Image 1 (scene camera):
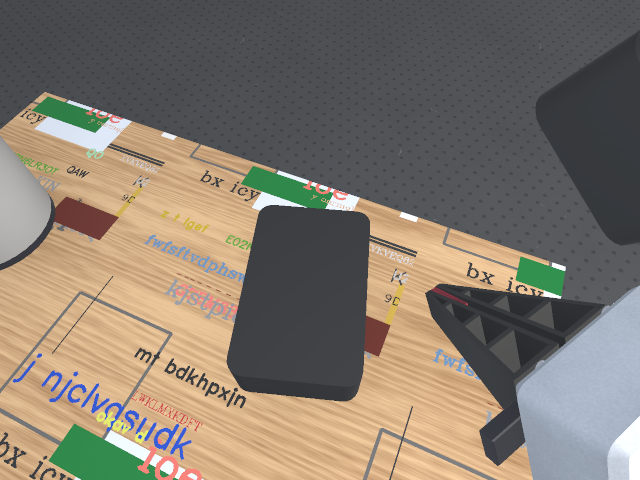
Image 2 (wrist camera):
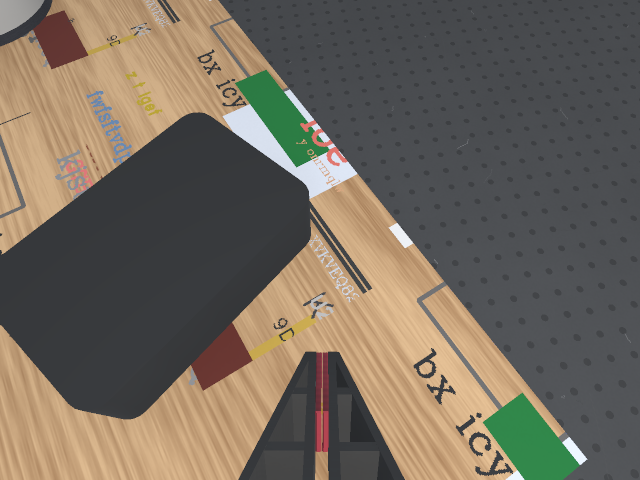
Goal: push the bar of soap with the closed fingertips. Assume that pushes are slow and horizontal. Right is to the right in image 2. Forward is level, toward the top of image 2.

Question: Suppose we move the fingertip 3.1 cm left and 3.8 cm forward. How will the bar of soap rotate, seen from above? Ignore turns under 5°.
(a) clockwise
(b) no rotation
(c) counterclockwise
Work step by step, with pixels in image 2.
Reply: The push goes from [322, 370] to [229, 256].
In image 2, it goes mostly up.
The center of mass is at [165, 254].
The push's line passes right of the center of mass.
Pushing up, right of the center of mass, turns it counterclockwise.
Answer: c

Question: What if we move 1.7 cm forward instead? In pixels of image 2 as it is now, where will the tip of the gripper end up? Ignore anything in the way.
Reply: [321, 316]
